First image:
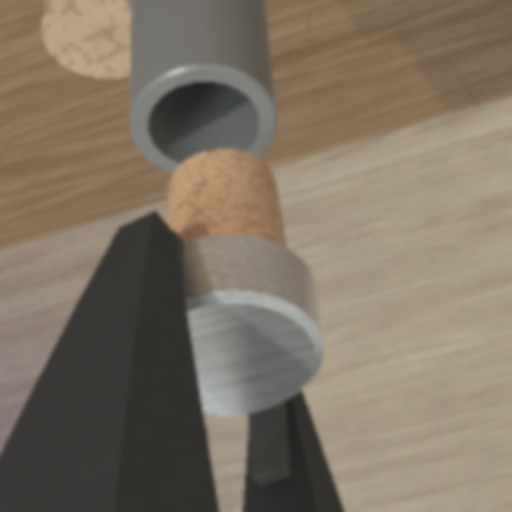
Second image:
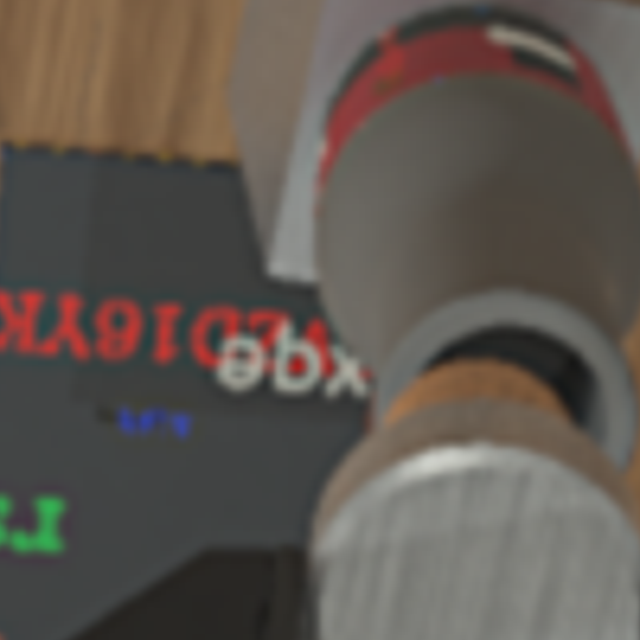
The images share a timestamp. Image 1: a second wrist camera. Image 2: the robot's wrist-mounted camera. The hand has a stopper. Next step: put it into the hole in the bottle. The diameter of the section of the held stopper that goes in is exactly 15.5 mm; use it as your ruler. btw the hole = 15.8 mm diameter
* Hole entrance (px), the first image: (203, 125)
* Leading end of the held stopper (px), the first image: (222, 190)
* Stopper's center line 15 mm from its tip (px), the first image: (226, 274)
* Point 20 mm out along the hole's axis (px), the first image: (208, 225)
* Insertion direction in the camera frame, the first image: [-0.04, -0.75, 0.66]
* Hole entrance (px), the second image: (507, 420)
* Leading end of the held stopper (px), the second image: (476, 454)
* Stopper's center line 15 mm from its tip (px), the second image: (478, 533)
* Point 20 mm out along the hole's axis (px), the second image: (520, 515)
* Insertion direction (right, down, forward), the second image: [-0.01, -0.21, 0.98]
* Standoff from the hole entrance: 18 mm
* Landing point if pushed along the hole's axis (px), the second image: (468, 371)
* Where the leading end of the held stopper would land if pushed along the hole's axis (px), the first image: (217, 99)

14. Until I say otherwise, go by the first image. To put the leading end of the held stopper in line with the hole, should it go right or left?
Left

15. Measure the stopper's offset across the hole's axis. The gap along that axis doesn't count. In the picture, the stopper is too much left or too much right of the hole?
Too much right

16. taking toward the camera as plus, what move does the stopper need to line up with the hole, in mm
-5 mm

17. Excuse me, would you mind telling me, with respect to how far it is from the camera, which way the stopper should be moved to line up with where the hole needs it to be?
Farther from the camera

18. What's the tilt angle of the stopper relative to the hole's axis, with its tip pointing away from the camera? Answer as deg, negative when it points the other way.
1
